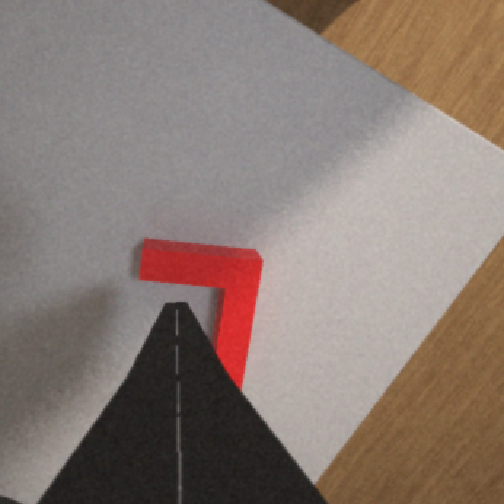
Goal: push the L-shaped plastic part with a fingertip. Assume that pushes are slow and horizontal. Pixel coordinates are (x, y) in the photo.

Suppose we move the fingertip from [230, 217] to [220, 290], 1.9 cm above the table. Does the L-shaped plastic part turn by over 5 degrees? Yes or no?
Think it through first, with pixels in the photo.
In the photo, it goes mostly down.
The center of mass is at [215, 299]. Projected to the push's height, it's at [217, 304].
The push's line passes through the center of mass.
Pushing down, through the center of mass, slides it with almost no turn.
Answer: No
